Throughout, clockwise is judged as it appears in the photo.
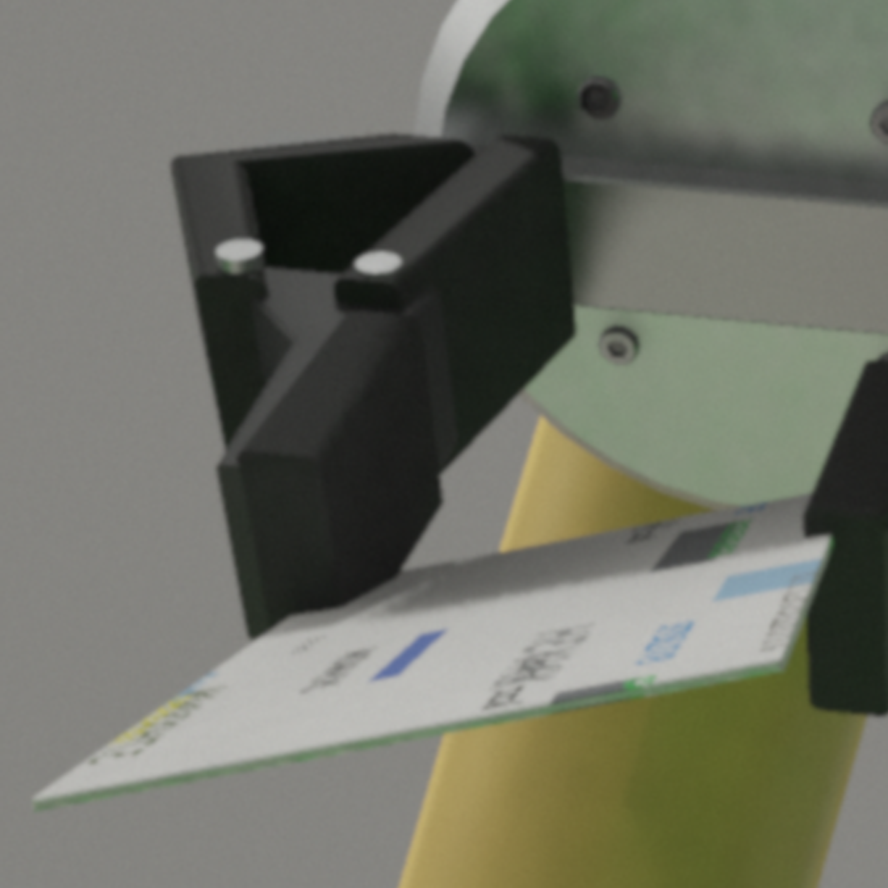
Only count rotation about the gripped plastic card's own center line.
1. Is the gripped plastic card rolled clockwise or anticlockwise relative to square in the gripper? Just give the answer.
anticlockwise
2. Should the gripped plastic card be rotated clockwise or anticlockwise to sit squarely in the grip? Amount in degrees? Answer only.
clockwise, 15 degrees
